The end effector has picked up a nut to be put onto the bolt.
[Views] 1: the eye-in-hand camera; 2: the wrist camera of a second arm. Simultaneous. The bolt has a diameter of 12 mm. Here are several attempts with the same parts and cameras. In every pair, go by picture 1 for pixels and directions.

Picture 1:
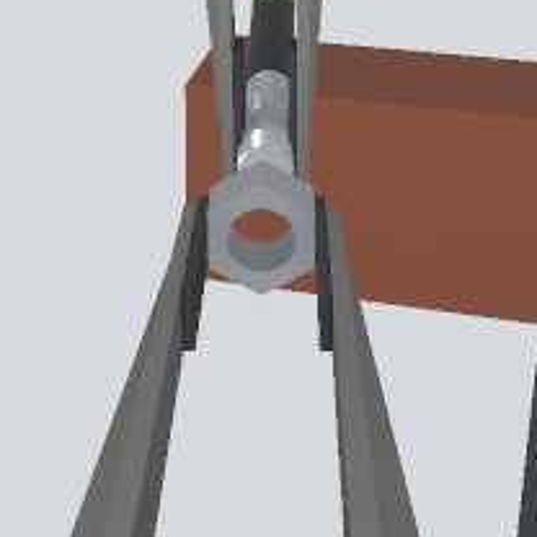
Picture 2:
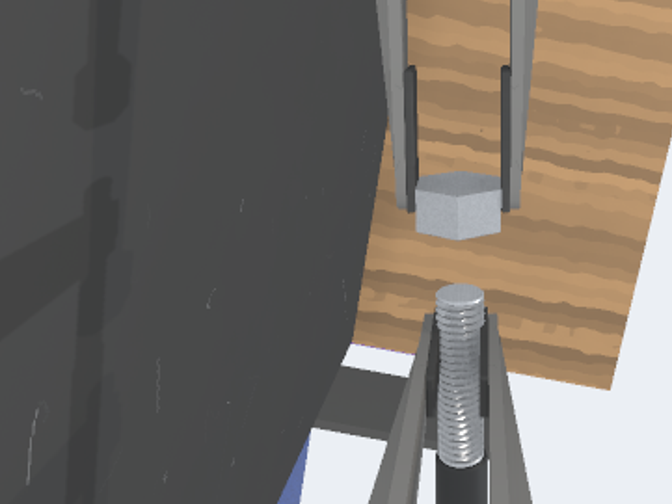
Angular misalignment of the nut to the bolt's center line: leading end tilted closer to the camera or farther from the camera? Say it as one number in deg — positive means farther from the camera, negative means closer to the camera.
0

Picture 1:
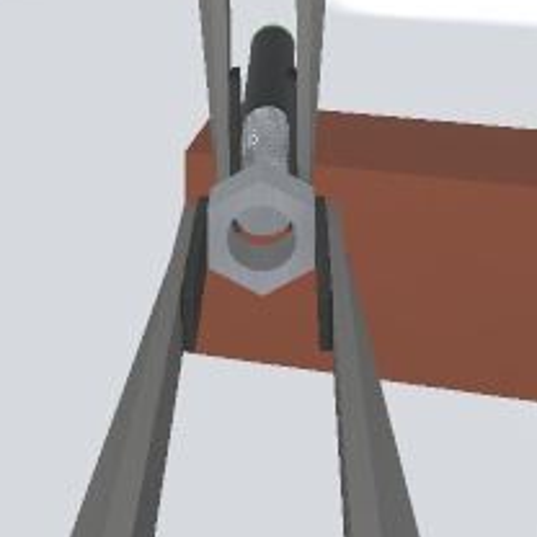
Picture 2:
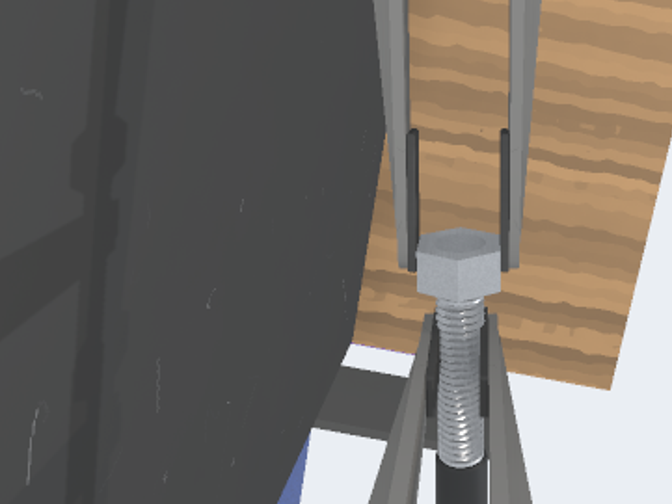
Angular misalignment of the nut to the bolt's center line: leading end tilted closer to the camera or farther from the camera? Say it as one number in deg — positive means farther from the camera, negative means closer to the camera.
0

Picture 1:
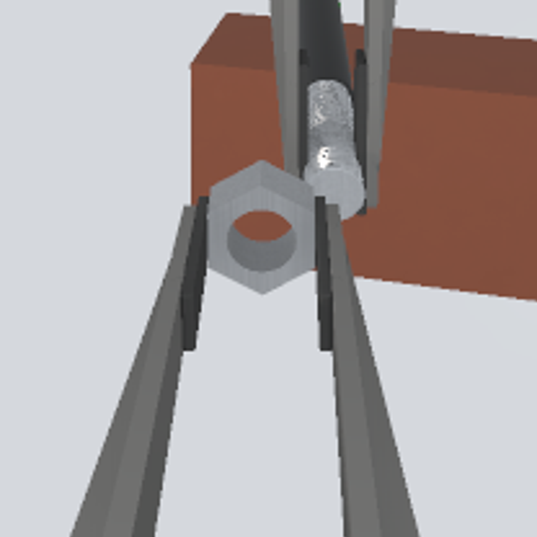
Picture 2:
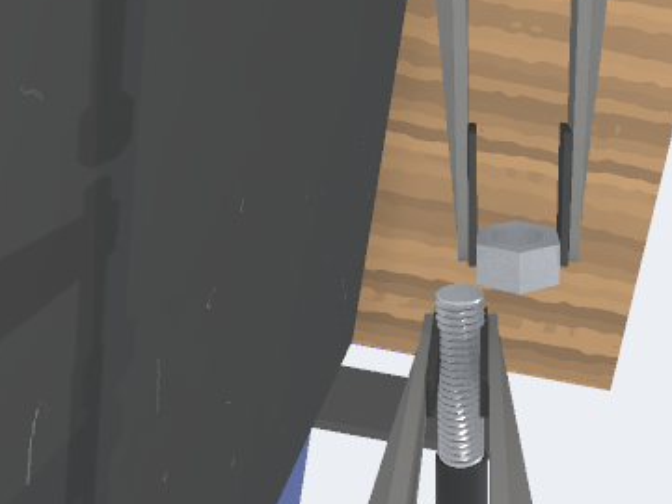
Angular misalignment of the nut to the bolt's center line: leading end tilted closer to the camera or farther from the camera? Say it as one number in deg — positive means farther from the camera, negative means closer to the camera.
0

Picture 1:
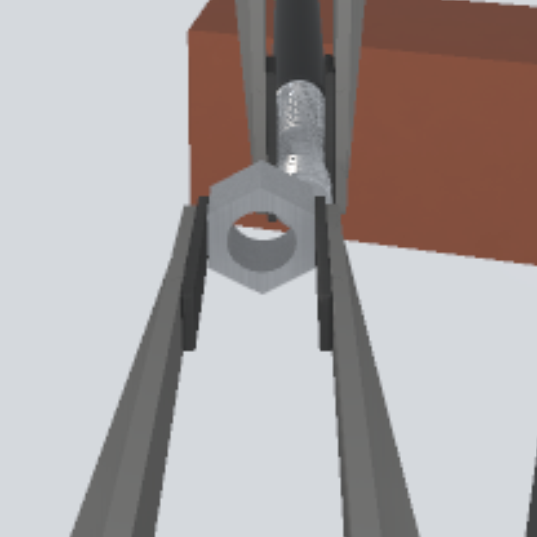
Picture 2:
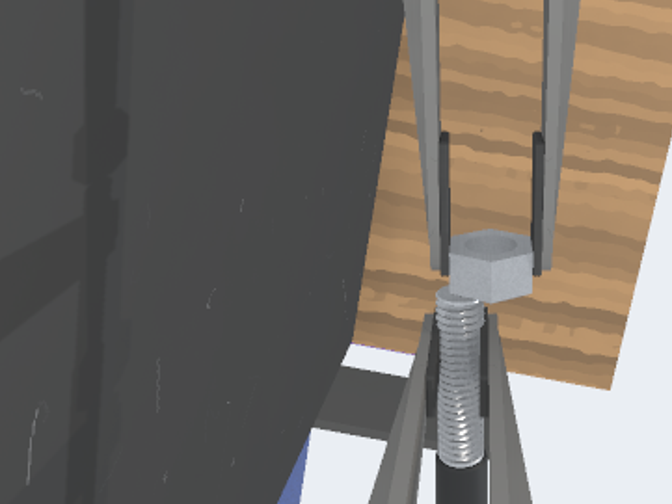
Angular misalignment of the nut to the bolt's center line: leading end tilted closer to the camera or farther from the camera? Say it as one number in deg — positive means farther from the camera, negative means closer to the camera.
0

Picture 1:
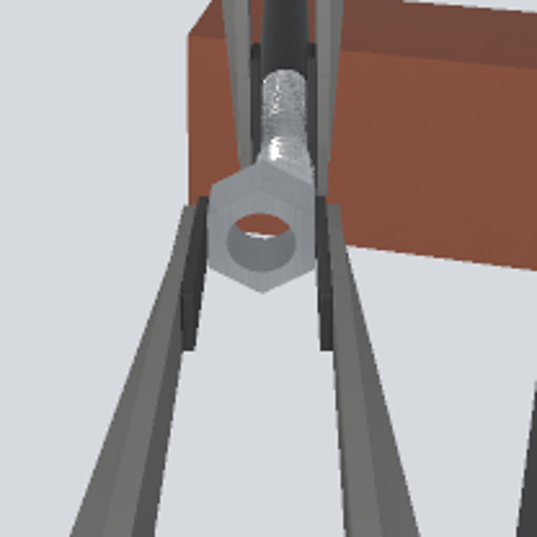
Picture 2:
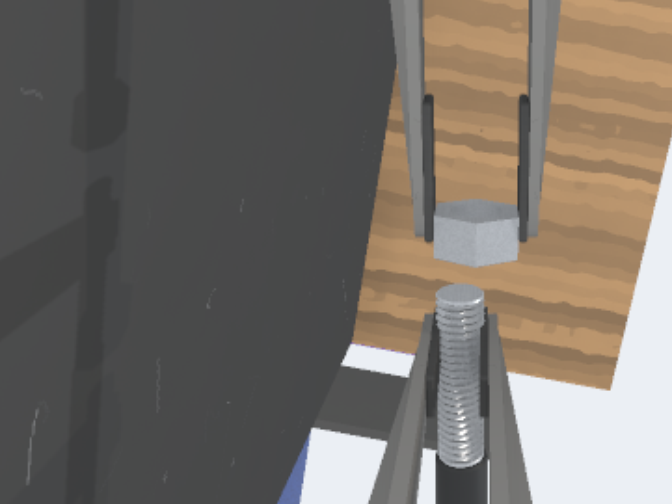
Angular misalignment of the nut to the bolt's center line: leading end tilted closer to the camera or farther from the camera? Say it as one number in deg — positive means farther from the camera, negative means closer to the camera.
-3
